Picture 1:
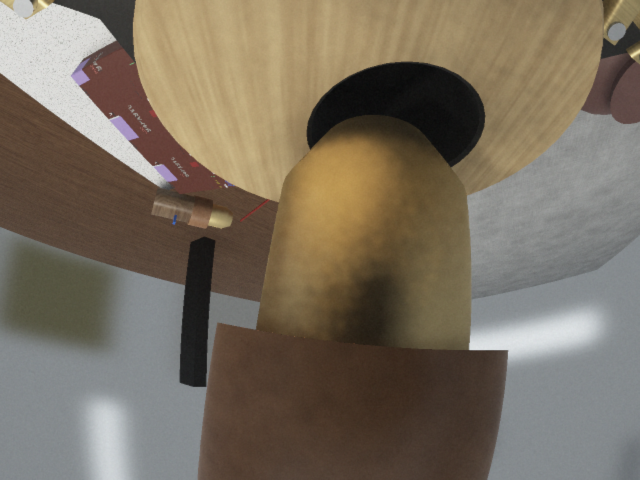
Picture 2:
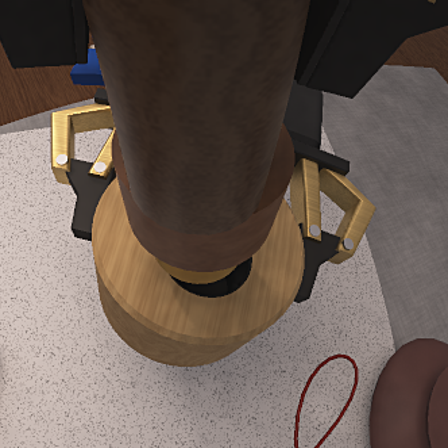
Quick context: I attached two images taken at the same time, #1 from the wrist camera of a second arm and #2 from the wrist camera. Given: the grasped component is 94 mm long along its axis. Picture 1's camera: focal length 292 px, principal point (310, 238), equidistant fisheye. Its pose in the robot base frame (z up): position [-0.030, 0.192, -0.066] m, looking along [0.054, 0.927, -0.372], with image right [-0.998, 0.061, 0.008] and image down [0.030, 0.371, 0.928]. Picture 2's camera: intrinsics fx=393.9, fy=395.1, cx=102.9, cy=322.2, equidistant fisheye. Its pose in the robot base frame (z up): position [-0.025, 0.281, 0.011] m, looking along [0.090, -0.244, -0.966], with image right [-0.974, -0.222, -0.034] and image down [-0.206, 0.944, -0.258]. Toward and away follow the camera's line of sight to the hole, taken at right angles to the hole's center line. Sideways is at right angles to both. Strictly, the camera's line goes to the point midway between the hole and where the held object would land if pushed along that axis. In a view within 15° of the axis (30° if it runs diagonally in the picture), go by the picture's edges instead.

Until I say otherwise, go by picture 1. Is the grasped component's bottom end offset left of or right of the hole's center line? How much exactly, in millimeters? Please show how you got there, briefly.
Leading end at (376, 152), hole at (398, 136)
Gap along the axis ≈ 1.7 mm
Pushed straight in, it lands at (374, 144)
Its miss has a component of 24.9 px left
Scale that way ≈ 6.29 px/mm
Offset = 24.9 / 6.29 = 4.0 mm
=> Left, 4.0 mm
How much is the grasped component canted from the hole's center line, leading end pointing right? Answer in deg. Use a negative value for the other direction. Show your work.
Leading end at (376, 152)
30 mm back along its center line: (360, 358)
If it were straight, that would be at (396, 359)
The difference has a component of 35.8 px left
At about 8.14 px/mm, that's 35.8 / 8.14 = 4.4 mm
Its tail end leans asin(4.4 / 30) = 8° that way, so its leading end points right
=> 8
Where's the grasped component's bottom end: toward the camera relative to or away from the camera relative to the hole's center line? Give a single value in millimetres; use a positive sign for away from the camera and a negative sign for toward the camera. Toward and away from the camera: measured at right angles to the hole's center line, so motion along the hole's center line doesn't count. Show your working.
Picture 1: leading end at (376, 152), hole at (398, 136)
Picture 2: leading end at (196, 253), hole at (207, 253)
Let g be the gap along the axis, d the offset away from picture 1's camera, and s the offset to the right in picture 1
s ≈ -4.0 mm
In picture 1 it looks 1.7 mm out along the axis: 0.77 g + 0.64 d + 0.04 s = 1.7
In picture 2 it looks -1.7 mm out along the axis: 0.47 g - 0.75 d + 0.47 s = -1.7
Solving: g = 1.7 mm, d = 0.8 mm
=> 0.8
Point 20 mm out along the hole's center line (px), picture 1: (420, 261)
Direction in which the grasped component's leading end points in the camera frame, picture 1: [0.14, -0.93, 0.33]
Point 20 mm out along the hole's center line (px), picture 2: (223, 220)
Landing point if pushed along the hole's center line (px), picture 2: (195, 256)
